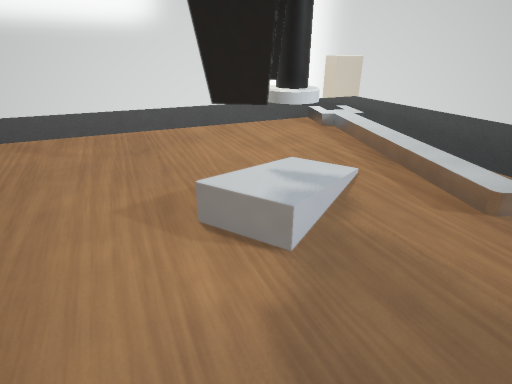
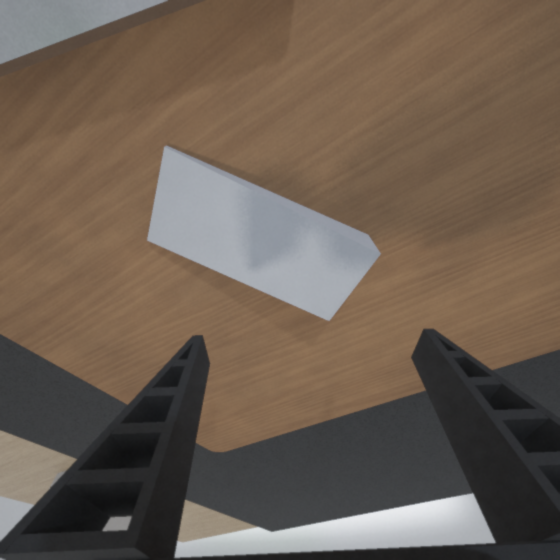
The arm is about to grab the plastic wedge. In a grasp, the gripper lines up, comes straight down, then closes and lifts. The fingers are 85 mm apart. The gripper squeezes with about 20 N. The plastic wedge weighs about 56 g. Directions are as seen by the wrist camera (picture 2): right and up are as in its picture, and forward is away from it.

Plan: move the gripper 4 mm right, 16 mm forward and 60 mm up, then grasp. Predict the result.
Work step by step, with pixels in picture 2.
Open fingertips: (224, 211) and (406, 208)
Their height above the table: 12 mm
Way in: clear.
The fingers overlap it by 5 mm from their tips.
They meet a corner or a slope.
That's too steep for friction to hold.
Answer: It slips out as the fingers close.

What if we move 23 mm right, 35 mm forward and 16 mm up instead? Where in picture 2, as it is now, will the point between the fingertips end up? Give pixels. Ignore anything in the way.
(348, 300)

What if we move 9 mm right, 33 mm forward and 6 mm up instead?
(322, 319)

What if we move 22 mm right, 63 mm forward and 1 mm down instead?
(334, 323)

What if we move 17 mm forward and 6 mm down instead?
(309, 349)

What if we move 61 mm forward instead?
(300, 322)

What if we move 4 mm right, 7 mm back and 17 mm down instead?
(325, 394)
